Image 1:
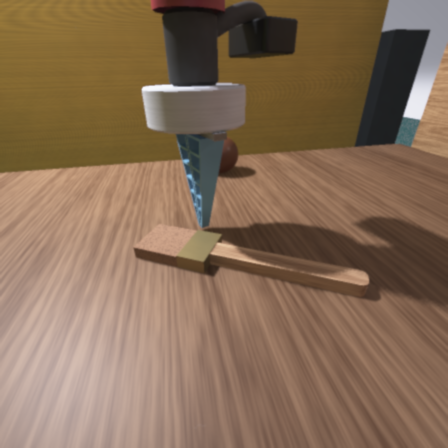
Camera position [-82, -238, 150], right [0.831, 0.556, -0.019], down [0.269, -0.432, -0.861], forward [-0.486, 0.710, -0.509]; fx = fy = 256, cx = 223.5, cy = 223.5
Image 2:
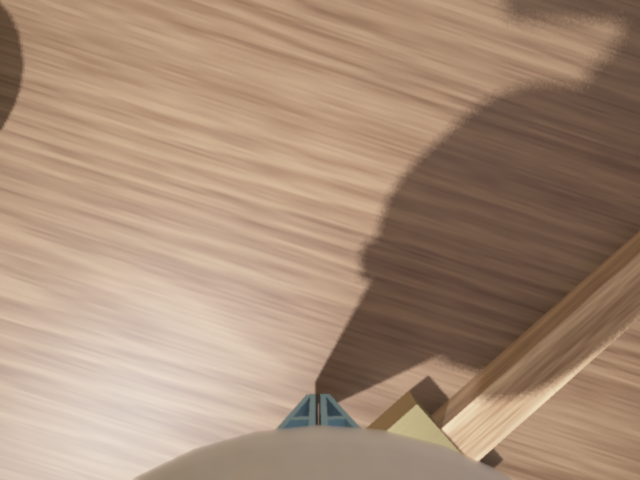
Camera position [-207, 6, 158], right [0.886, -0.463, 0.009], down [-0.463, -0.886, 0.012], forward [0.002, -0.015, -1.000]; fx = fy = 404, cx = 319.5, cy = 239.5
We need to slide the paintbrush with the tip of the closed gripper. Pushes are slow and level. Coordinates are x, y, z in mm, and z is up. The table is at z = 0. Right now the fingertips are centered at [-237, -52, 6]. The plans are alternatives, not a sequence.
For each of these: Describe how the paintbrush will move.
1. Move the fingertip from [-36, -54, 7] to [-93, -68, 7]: It slides along with almost no turn.
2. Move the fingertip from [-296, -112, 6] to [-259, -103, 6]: It slides along with almost no turn.
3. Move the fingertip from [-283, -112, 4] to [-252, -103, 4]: It slides along with almost no turn.
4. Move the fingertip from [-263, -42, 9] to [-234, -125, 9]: It slides, and turns counterclockwise by about 25° (seen from above).
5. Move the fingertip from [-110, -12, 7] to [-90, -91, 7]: It slides, and turns clockwise by about 20° (seen from above).
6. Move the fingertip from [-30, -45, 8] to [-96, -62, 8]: It slides along with almost no turn.
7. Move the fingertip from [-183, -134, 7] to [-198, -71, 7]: It slides, and turns clockwise by about 15° (seen from above).
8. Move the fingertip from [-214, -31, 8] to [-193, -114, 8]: It slides, and turns counterclockwise by about 25° (seen from above).
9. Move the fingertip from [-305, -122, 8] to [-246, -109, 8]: It slides along with almost no turn.
